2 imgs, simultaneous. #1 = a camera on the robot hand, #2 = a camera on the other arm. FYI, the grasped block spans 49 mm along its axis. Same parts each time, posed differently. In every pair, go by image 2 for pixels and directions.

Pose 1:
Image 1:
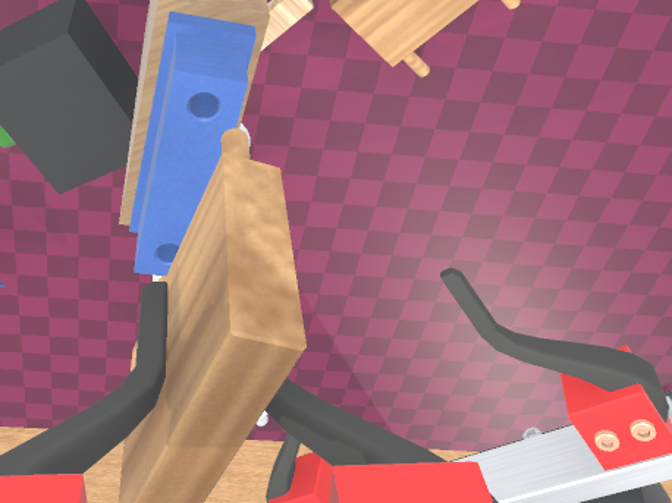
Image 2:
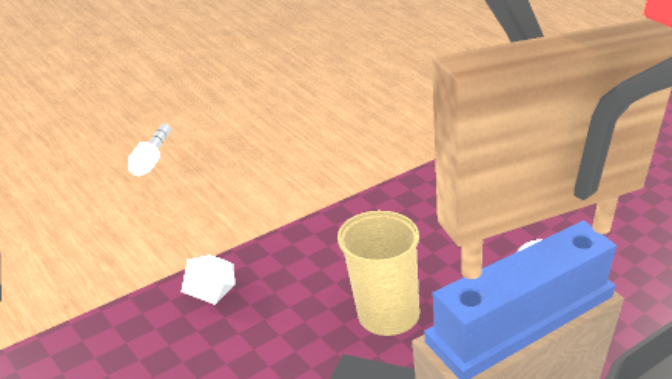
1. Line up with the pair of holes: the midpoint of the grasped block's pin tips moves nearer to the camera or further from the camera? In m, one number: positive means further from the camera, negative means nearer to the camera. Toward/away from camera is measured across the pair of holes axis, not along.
0.0021

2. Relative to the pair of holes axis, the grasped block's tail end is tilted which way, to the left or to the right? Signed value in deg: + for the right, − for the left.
0

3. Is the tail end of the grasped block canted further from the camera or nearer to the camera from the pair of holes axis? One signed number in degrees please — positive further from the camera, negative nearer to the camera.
0

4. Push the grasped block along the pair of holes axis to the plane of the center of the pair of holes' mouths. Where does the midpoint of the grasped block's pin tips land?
(536, 273)

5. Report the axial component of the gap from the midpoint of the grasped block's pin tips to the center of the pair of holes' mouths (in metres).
0.0077

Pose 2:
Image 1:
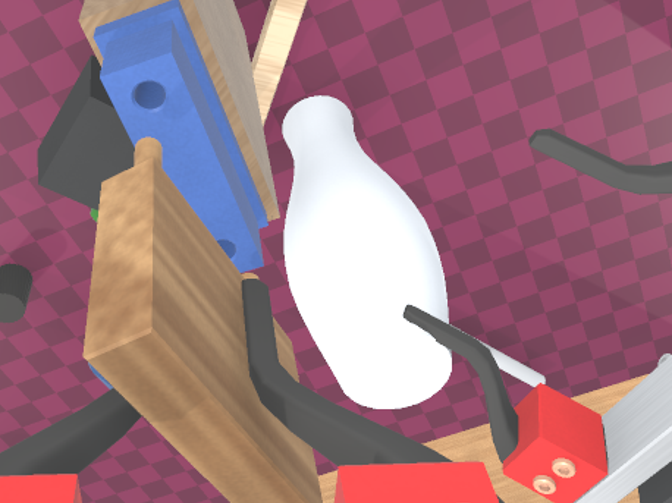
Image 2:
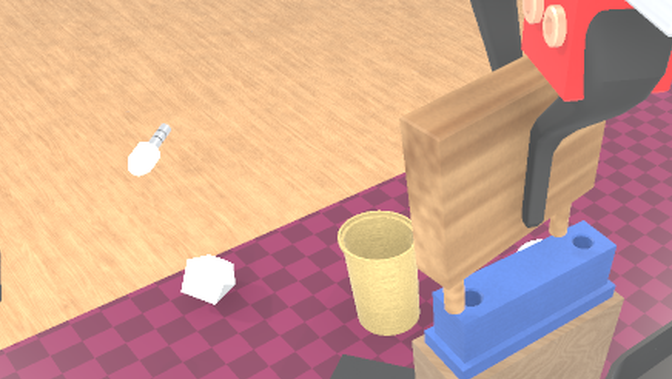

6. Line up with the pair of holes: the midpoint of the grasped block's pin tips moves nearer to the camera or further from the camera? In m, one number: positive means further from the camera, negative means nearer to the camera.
0.0049

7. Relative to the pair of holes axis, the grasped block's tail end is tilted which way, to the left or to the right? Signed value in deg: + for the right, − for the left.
-1

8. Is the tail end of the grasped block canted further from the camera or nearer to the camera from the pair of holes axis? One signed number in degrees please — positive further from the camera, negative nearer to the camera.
-2

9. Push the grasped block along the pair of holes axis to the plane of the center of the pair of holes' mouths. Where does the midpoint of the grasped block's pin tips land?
(508, 277)

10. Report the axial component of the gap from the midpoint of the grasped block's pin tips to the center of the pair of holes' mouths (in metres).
0.0032

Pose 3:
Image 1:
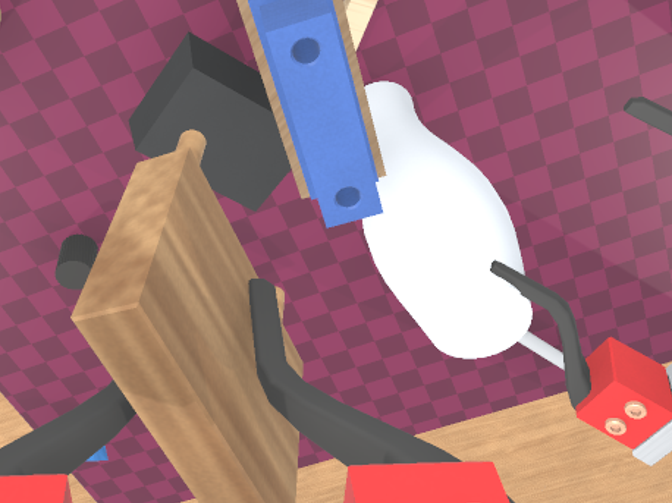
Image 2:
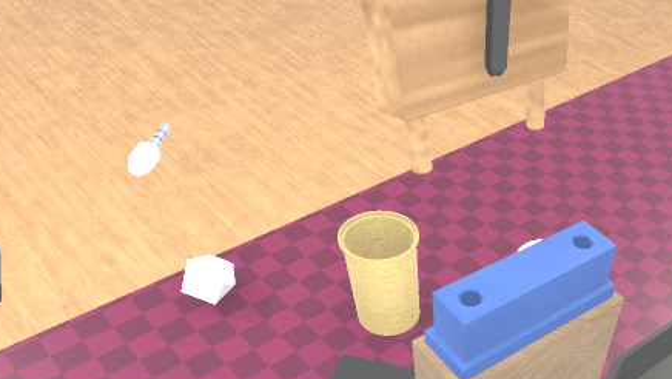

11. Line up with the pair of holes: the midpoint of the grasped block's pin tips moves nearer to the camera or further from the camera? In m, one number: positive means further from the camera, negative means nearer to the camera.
-0.0173

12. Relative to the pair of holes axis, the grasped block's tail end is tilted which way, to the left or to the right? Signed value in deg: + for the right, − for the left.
-5

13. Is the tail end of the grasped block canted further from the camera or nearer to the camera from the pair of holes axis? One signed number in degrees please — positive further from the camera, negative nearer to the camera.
9

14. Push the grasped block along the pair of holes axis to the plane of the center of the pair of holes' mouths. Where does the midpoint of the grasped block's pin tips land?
(480, 222)

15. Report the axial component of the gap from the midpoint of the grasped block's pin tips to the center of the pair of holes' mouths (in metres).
0.0230

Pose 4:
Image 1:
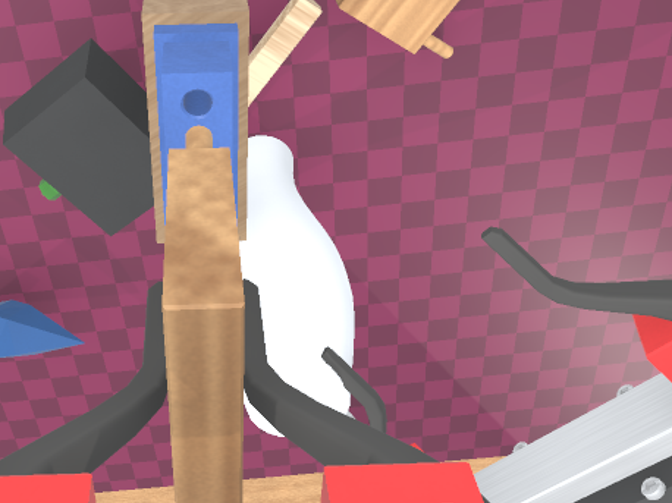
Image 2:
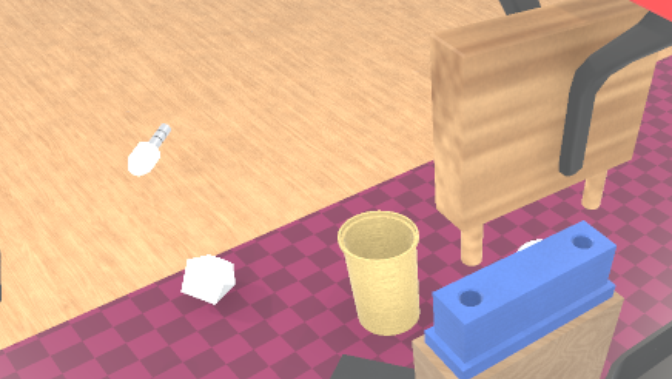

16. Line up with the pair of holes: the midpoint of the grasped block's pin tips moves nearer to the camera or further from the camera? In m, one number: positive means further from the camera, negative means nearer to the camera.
0.0000

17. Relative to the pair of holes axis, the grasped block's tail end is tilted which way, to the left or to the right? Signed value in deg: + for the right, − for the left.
0

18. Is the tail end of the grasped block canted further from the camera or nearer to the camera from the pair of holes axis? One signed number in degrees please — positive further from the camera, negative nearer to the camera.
0

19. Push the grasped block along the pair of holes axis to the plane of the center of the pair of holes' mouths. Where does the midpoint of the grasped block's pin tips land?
(529, 267)

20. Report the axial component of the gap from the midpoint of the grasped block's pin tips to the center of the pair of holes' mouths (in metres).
0.0118
